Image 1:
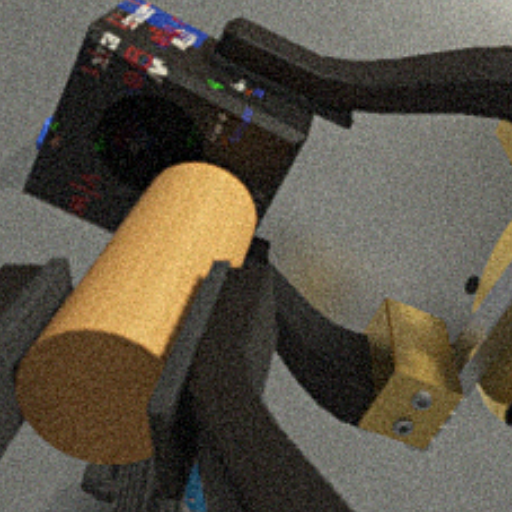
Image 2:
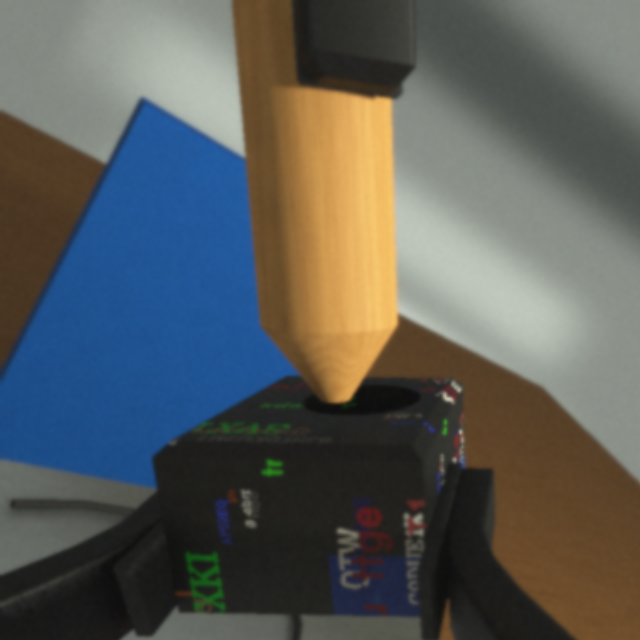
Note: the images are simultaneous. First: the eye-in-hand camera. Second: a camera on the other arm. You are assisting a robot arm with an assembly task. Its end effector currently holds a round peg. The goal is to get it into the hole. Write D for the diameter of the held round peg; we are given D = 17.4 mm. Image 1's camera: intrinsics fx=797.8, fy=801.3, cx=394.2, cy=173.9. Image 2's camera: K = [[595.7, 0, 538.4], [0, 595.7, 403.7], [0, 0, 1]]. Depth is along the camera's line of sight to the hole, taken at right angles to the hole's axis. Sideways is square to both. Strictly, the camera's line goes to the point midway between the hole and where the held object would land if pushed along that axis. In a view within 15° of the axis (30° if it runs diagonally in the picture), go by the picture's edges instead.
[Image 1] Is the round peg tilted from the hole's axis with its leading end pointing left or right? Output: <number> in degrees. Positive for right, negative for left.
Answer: 1.1
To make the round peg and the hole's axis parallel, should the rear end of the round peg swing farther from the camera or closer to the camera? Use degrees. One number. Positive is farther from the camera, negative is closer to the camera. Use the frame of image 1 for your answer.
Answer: 0.8
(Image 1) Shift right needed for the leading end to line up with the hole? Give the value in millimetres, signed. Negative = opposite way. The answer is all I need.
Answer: -13
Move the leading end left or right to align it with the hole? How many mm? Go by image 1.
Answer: left, 13 mm
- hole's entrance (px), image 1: (149,145)
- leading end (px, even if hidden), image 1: (214,187)
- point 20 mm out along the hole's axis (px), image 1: (110,197)
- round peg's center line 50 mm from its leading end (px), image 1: (113,373)
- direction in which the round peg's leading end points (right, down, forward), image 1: [0.01, -0.39, 0.92]
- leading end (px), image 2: (335,398)
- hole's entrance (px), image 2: (362,398)
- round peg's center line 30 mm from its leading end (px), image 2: (322,167)
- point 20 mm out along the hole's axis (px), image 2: (354,271)
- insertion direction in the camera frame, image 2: [-0.02, 0.96, 0.28]
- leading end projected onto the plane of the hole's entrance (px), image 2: (337,422)
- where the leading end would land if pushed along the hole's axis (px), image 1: (218,179)
